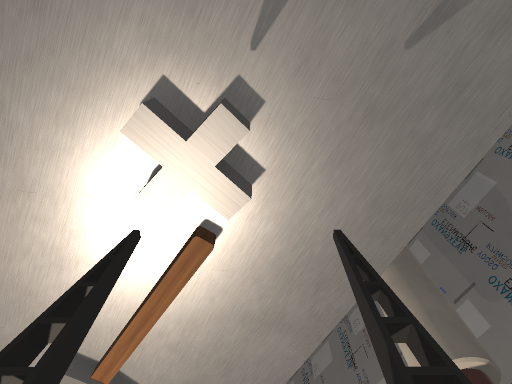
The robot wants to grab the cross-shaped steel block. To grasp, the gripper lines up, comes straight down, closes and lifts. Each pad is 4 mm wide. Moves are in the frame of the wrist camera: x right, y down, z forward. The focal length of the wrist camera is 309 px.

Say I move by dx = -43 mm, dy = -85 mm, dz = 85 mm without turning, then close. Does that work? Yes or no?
No

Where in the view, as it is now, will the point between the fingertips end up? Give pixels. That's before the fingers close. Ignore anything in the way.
[186, 104]

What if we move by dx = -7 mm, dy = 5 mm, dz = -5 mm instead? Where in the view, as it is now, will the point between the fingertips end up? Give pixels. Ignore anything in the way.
[220, 246]

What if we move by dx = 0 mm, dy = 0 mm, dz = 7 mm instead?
[237, 231]

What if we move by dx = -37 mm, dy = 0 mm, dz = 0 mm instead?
[157, 233]

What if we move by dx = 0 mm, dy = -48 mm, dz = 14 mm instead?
[238, 137]
